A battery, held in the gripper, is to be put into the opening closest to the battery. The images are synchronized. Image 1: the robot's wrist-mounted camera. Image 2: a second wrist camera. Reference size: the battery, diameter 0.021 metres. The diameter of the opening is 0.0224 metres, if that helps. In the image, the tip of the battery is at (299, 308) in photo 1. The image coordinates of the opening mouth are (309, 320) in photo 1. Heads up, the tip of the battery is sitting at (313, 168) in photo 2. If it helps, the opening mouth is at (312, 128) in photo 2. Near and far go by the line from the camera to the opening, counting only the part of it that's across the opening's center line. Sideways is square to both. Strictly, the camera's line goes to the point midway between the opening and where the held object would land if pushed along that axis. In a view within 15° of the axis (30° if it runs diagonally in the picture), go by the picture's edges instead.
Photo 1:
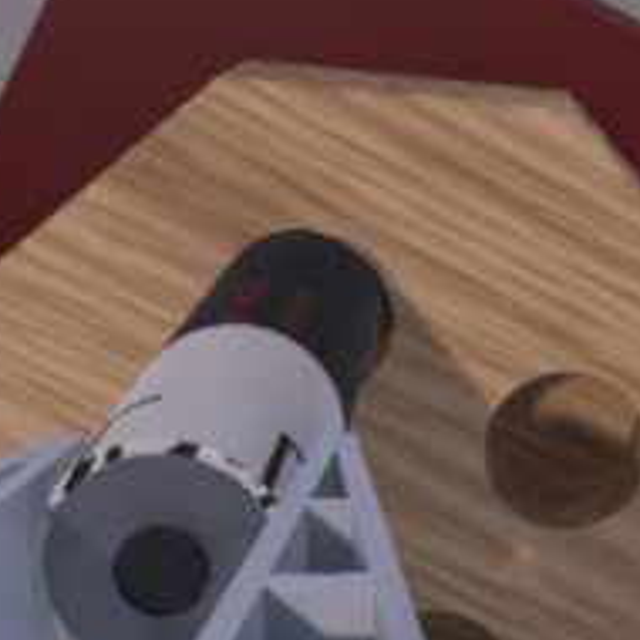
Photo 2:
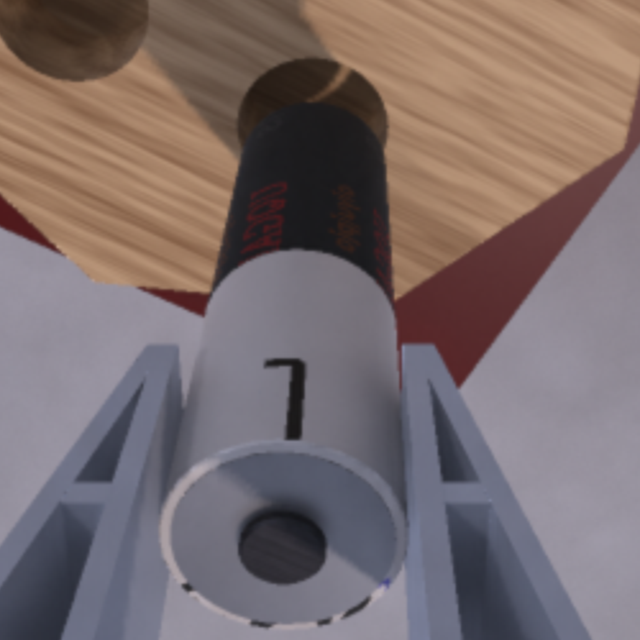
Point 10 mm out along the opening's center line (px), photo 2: (310, 159)
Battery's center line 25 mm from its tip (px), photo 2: (305, 259)
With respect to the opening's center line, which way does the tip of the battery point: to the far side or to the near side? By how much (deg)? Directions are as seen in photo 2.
0.9 degrees to the far side
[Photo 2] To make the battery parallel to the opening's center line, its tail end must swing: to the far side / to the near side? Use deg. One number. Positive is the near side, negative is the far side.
-0.9
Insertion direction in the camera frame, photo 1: [0.00, -0.17, 0.99]
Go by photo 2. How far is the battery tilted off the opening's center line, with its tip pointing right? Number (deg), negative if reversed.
0.3
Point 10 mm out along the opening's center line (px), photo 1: (297, 342)
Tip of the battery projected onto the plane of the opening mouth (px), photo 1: (307, 295)
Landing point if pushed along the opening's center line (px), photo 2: (314, 148)
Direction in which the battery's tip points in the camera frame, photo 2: [0.01, -0.40, 0.92]
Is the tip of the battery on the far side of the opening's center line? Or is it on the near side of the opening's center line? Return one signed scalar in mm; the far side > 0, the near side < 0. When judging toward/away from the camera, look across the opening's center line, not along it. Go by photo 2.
3.4
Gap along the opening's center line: 6.3 mm
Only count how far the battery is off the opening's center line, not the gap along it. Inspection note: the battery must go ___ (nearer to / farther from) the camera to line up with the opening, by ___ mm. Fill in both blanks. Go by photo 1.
Farther from, 2.8 mm
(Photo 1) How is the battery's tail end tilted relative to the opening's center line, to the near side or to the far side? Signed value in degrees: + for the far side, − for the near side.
0.7
